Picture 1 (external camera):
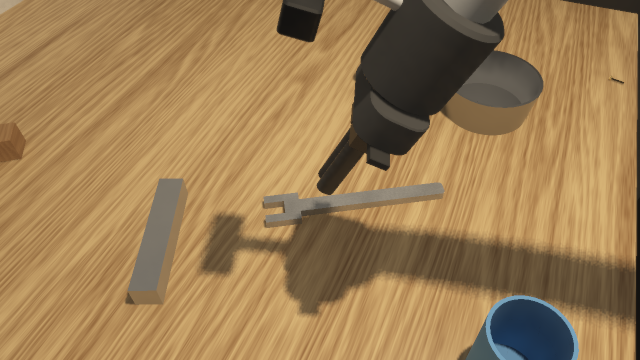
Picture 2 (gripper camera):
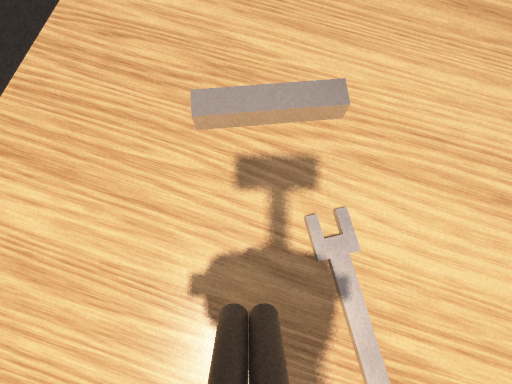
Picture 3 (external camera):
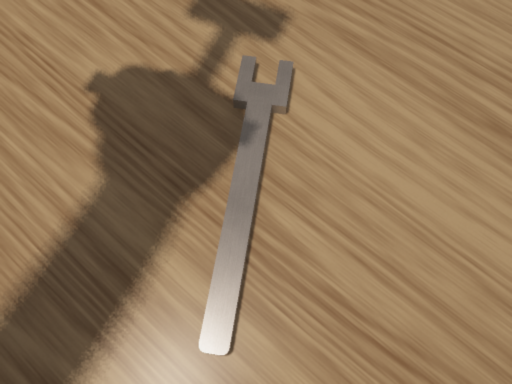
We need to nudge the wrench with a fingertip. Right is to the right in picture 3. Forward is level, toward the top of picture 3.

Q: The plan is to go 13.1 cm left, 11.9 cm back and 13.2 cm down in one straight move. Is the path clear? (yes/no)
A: no
